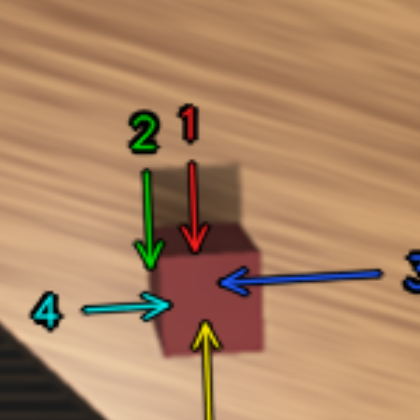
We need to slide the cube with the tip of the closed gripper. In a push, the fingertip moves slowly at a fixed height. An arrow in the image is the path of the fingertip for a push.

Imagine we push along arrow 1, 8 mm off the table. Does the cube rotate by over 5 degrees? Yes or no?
No
